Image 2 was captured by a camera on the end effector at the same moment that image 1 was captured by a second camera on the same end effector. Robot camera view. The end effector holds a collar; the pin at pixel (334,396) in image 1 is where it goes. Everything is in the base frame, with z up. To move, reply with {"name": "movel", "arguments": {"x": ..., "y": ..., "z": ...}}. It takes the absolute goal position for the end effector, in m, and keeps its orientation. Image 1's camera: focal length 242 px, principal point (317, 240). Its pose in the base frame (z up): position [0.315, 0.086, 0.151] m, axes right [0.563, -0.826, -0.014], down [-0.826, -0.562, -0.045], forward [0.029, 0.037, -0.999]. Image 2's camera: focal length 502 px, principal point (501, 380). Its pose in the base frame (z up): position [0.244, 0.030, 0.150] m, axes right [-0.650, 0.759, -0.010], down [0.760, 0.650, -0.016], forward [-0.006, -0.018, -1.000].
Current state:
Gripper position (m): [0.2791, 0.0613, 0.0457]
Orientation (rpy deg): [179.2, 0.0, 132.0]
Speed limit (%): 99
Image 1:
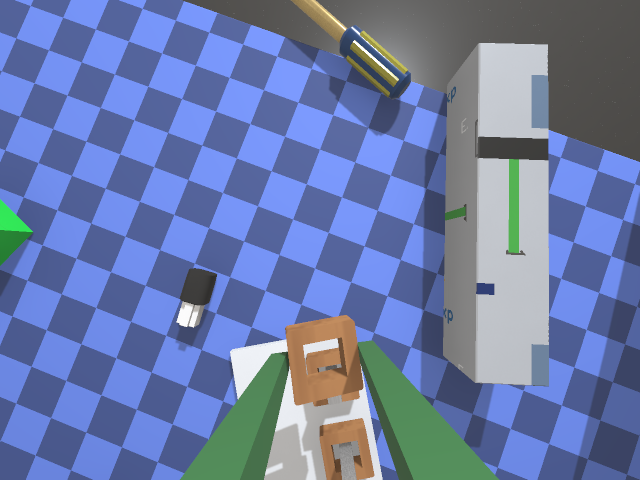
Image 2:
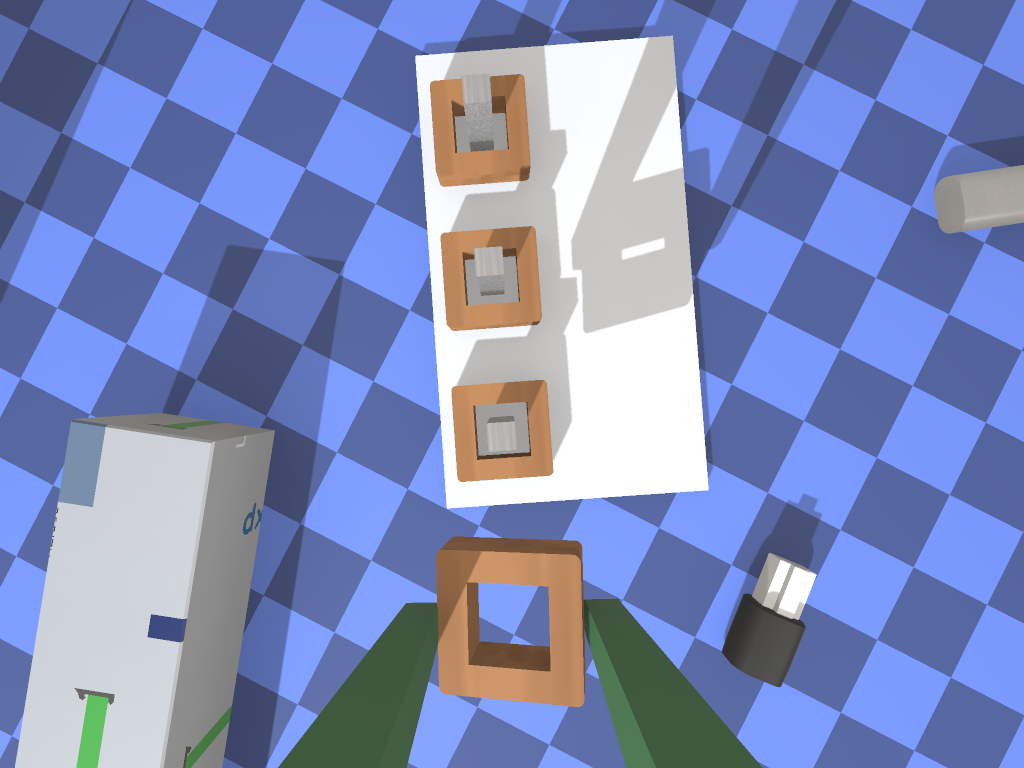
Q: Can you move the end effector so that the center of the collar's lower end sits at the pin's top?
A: {"name": "movel", "arguments": {"x": 0.2558, "y": 0.0371, "z": 0.0216}}
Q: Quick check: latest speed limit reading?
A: 99%
